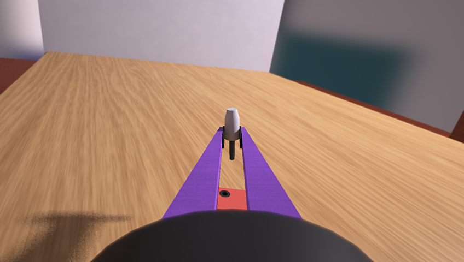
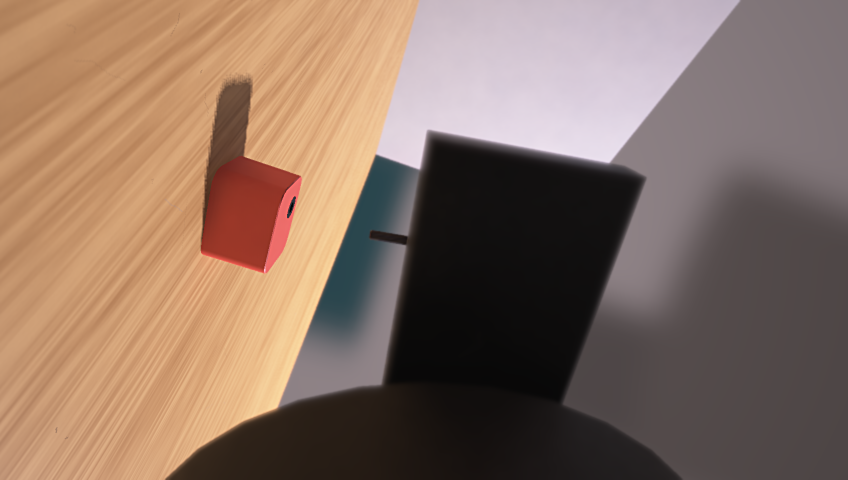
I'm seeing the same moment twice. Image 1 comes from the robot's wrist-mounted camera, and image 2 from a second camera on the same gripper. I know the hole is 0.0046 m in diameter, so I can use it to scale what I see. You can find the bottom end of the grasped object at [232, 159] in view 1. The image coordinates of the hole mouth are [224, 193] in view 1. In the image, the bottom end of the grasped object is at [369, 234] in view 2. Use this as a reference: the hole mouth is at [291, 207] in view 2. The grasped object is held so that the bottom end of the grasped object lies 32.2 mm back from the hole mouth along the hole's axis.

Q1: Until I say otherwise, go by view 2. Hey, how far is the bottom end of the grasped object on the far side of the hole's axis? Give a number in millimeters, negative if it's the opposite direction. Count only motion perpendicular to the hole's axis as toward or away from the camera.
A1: 0.6
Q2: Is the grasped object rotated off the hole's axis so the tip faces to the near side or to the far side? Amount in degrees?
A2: far side, 3°
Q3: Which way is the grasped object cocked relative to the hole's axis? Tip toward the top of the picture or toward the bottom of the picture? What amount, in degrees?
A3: down, 9°
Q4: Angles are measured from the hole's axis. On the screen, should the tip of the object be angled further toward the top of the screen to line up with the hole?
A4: Yes
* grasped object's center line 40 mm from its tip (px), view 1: [232, 109]
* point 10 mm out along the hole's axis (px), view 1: [226, 183]
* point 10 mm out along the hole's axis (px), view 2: [316, 215]
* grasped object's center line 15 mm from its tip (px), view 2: [406, 240]
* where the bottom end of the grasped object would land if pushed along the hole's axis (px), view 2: [291, 208]
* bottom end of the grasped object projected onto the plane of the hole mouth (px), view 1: [225, 193]
